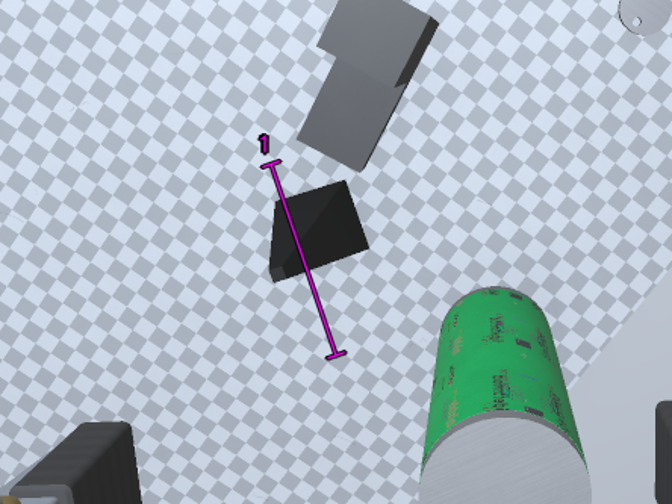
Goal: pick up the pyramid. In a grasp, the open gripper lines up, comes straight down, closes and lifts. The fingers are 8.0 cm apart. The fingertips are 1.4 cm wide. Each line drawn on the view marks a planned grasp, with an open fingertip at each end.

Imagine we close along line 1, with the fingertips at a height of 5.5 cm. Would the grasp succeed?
Yes.
